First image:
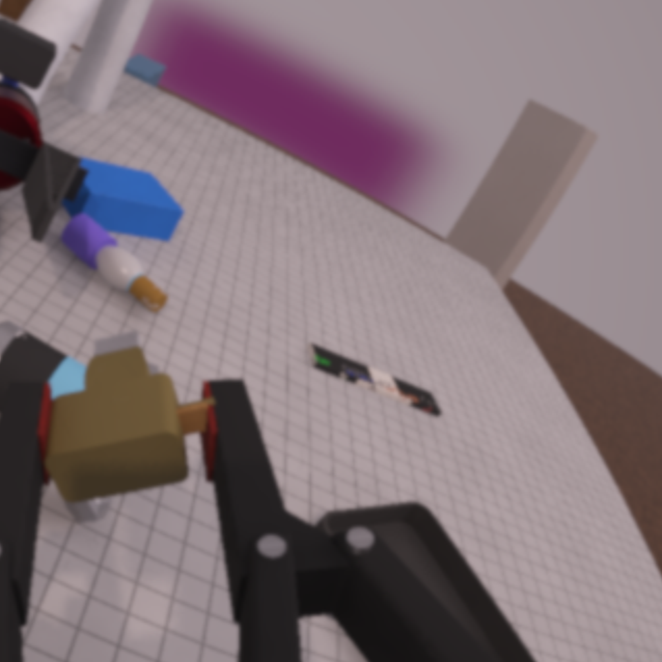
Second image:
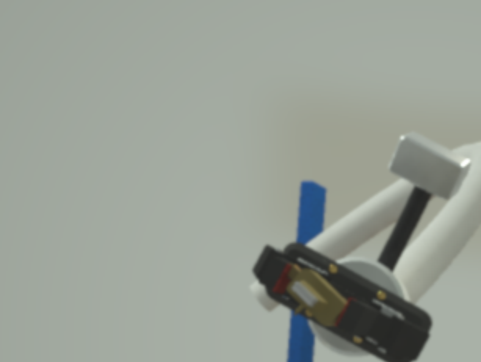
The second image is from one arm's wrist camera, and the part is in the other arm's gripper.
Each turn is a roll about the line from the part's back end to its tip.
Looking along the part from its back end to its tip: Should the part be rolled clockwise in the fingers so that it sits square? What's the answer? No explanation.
yes
